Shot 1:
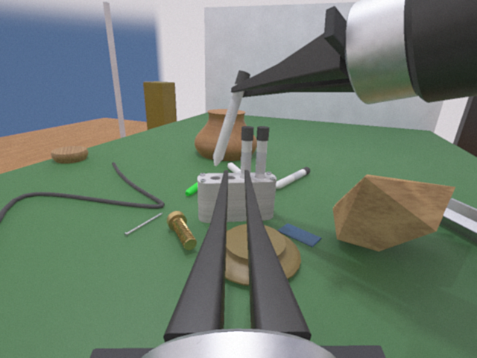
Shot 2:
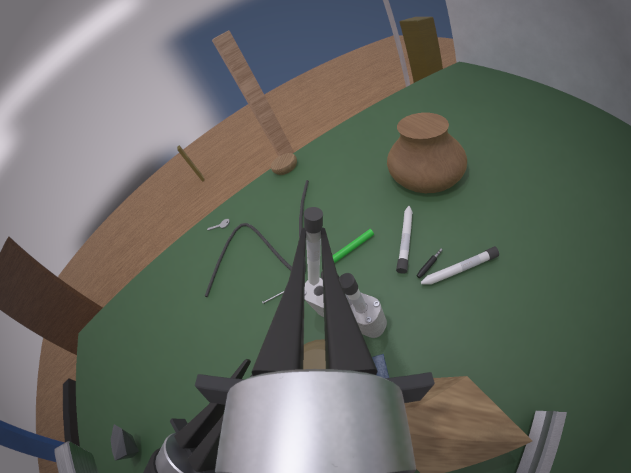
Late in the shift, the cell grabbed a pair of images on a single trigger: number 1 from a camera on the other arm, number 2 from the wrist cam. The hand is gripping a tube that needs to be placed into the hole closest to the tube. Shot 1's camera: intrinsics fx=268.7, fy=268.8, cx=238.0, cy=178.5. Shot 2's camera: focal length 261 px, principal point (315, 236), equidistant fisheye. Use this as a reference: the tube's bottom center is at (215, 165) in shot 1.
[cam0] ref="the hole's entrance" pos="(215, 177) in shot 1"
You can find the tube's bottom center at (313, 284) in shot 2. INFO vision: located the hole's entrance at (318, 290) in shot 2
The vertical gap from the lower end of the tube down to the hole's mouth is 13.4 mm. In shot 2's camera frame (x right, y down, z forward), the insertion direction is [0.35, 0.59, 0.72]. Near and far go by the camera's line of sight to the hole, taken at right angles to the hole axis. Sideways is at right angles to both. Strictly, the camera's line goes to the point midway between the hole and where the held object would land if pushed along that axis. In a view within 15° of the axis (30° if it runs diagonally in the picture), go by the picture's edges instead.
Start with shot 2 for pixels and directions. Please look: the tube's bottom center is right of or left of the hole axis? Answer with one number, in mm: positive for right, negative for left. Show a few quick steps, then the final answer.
Bottom at (313, 284), hole at (318, 290)
Gap along the axis ≈ 13.4 mm
Pushed straight in, it lands at (318, 290)
Its miss has a component of 0.1 px left
Scale that way ≈ 1.02 px/mm
Offset = 0.1 / 1.02 = 0.1 mm
=> -0.1
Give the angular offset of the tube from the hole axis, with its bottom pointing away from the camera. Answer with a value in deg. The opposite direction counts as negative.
12
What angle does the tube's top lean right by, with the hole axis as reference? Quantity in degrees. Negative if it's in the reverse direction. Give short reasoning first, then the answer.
Bottom at (313, 284)
50 mm back along its center line: (313, 254)
If it were straight, that would be at (291, 255)
The difference has a component of 18.5 px right
At about 1.28 px/mm, that's 18.5 / 1.28 = 14.5 mm
Its top leans asin(14.5 / 50) = 17° that way, so its bottom points left
=> 17
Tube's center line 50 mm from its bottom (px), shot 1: (230, 118)
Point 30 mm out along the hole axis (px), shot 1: (215, 149)
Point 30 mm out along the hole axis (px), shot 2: (307, 276)
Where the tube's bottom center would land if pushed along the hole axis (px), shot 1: (215, 177)
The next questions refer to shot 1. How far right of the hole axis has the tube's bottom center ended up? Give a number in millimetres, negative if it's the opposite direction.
0.0
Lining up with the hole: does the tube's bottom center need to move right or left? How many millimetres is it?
0.0 mm
